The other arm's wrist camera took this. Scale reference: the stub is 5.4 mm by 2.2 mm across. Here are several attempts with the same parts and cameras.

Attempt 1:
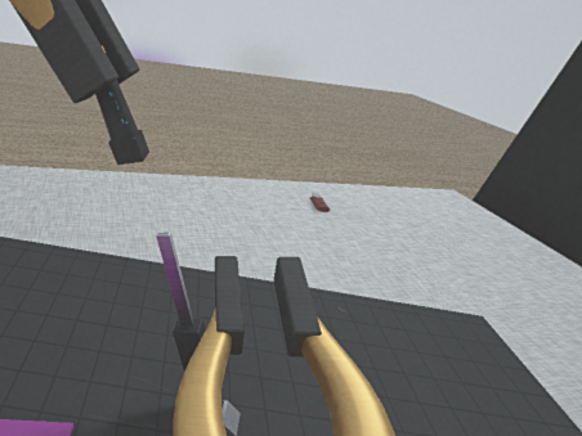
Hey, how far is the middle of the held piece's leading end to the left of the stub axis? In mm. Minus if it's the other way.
+3.1
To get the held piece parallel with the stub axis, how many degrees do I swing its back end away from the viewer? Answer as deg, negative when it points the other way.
+8
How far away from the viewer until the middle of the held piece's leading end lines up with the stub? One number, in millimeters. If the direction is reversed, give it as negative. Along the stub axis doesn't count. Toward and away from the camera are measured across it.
-2.0
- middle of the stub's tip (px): (163, 233)

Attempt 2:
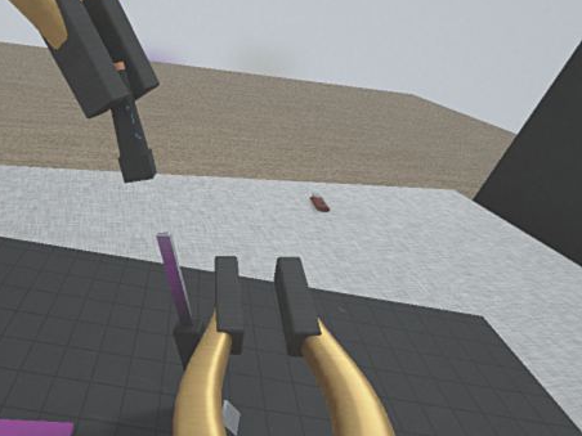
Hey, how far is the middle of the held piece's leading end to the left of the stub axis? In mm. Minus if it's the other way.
+2.4
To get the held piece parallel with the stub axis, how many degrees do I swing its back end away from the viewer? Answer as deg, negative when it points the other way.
-3
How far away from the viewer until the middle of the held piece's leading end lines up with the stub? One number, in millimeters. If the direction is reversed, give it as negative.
+3.4
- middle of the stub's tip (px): (163, 233)

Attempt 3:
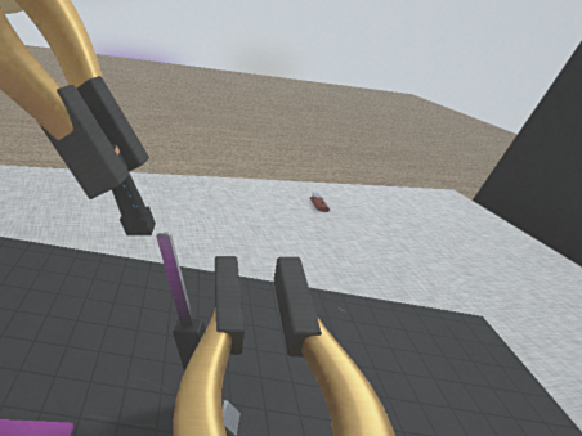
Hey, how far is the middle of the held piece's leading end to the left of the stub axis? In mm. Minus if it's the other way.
+7.5
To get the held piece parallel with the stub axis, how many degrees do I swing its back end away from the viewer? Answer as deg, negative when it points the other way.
+14
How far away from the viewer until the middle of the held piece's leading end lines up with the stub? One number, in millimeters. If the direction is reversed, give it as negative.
-4.3
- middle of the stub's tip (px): (163, 233)

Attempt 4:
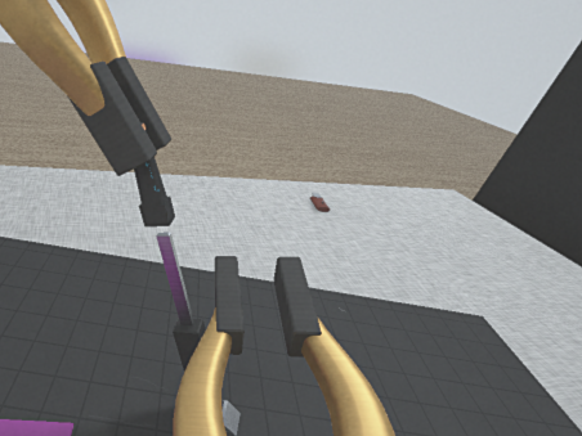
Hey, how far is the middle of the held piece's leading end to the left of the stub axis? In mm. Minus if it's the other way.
0.0
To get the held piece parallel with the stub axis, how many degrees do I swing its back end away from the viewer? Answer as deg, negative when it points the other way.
0
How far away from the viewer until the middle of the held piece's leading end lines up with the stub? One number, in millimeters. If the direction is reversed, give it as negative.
0.0
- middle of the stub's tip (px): (163, 233)

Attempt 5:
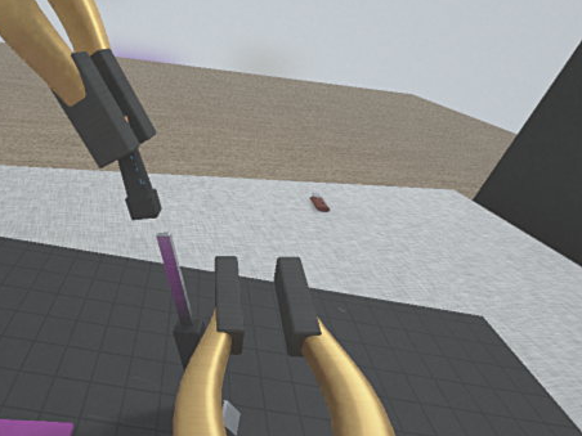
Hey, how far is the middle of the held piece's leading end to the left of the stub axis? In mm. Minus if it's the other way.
+3.9
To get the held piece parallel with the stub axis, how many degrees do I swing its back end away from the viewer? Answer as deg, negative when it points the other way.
+2
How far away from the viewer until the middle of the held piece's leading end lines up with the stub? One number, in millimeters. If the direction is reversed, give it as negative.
-1.6
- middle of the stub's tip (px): (163, 233)

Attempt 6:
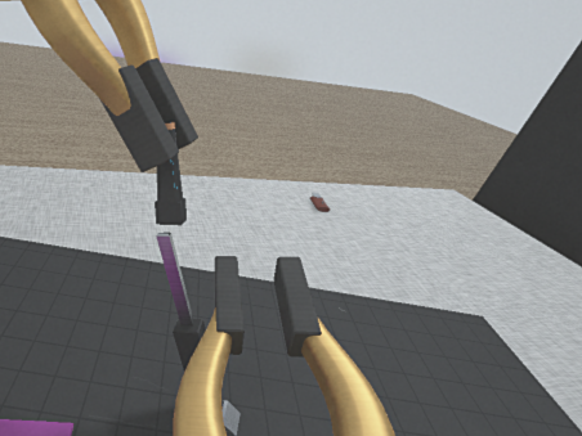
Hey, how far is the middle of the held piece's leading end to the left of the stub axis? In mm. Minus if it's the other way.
-4.1
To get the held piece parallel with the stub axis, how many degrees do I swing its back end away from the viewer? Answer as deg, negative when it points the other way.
-10
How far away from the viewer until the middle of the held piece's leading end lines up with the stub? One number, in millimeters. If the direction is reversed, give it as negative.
-1.8
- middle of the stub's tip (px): (163, 233)

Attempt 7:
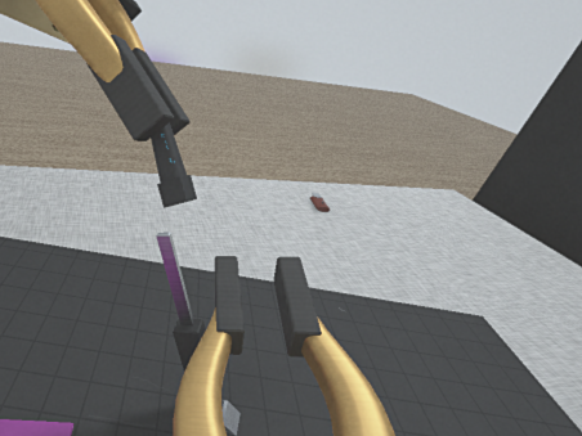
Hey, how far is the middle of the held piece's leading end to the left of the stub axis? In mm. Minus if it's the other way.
-8.5
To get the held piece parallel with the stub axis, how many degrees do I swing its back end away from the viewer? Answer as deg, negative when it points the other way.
-23
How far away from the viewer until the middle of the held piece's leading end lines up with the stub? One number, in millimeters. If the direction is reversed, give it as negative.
+6.6
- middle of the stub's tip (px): (163, 233)

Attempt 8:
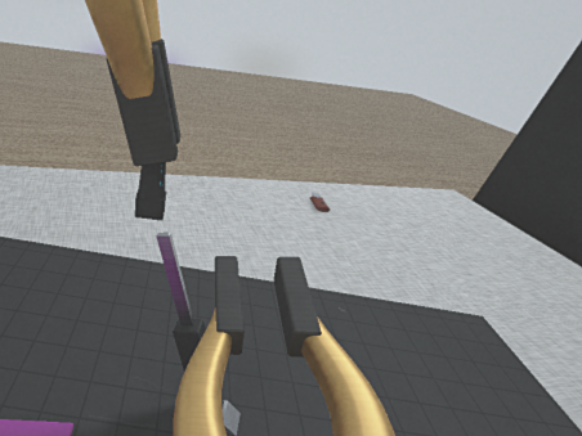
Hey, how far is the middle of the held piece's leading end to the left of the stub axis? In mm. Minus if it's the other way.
+2.9
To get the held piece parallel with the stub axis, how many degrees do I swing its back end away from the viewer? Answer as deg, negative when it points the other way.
+10
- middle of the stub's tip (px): (163, 233)
